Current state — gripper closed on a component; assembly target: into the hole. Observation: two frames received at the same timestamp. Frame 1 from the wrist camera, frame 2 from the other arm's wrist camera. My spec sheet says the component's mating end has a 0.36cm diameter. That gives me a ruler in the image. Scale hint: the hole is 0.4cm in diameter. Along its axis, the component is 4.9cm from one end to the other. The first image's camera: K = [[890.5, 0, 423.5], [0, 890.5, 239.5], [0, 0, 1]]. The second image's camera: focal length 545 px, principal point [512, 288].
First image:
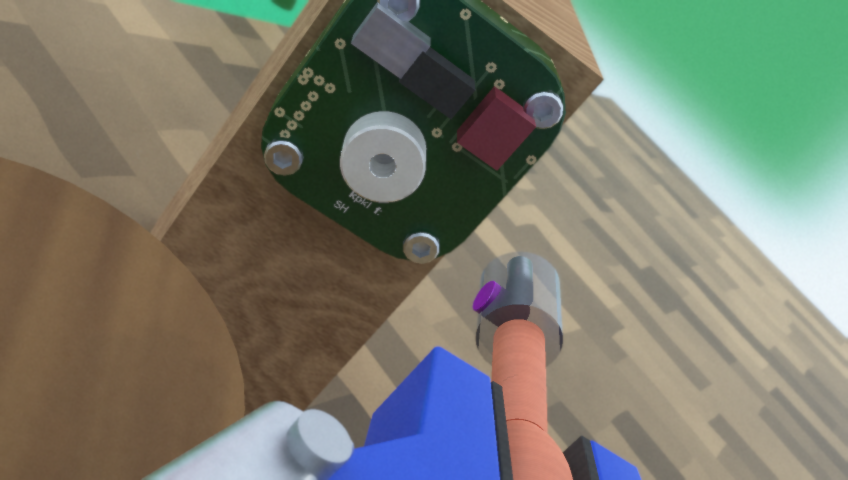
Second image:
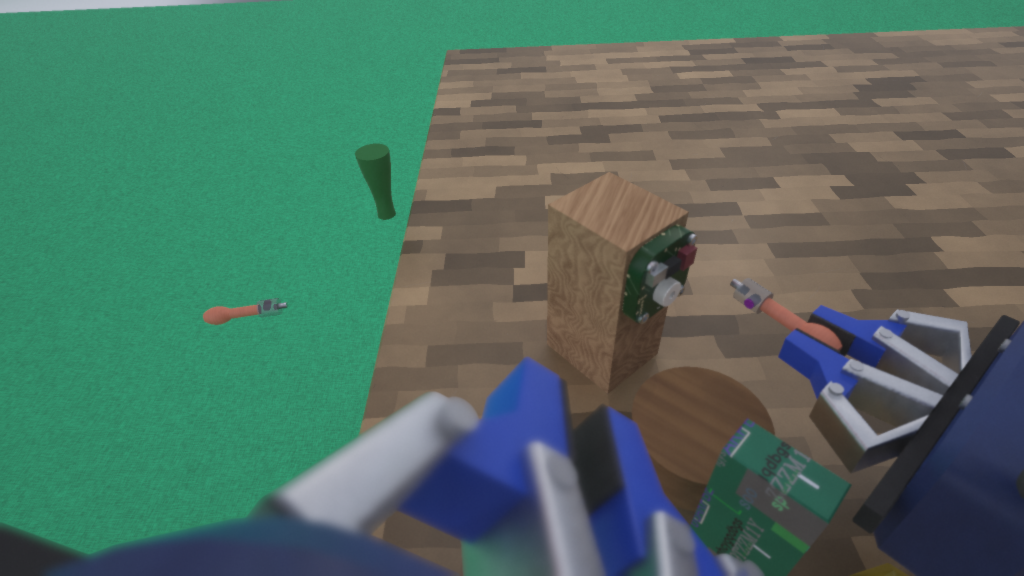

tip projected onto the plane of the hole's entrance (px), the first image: [512, 211]
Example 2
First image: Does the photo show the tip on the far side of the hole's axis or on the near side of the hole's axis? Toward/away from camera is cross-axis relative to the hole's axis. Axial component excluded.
far side
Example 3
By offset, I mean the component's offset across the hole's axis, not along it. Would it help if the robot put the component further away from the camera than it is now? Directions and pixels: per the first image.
No
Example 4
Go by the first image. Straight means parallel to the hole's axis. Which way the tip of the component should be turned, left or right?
It should be turned to the left.
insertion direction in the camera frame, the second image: [-0.65, -0.50, 0.58]
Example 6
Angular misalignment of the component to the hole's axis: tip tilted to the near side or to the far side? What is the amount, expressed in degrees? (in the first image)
0.4 deg to the near side
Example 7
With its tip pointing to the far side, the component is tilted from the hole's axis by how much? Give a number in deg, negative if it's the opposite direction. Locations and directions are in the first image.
-0.4
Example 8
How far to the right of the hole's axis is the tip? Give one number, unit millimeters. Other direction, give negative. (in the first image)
+20
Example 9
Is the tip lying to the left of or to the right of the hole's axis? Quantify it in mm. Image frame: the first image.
20 mm right
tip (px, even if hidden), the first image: [519, 266]
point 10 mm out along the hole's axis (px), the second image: [690, 306]
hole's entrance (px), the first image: [382, 166]
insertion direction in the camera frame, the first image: [0.02, -0.51, 0.86]
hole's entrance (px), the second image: [672, 294]
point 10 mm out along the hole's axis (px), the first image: [378, 197]
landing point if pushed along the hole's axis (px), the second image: [702, 264]
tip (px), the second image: [732, 282]
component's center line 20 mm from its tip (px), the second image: [771, 308]
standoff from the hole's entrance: 16 mm
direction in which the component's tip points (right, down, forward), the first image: [0.10, -0.52, 0.85]
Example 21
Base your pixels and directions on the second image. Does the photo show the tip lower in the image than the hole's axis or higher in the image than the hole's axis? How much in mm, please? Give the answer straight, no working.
18 mm higher
